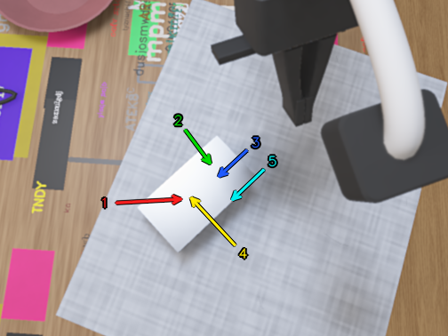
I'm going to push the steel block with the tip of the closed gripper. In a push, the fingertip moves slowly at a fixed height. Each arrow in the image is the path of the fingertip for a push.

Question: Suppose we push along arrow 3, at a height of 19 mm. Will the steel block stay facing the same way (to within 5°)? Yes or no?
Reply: Yes
